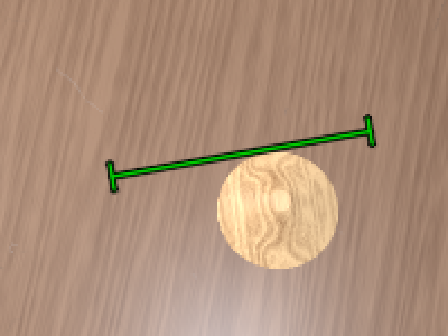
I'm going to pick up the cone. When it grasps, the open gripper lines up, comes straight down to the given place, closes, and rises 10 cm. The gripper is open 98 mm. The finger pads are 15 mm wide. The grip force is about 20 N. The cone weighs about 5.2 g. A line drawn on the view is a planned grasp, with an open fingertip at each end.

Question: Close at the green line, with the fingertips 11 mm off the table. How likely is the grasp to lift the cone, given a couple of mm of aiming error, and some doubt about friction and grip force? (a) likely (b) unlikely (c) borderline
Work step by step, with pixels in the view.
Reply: Open fingertips: (112, 176) and (369, 131)
Way in: clear.
Between the pads: nothing. They close 5 mm short of it.
Answer: b
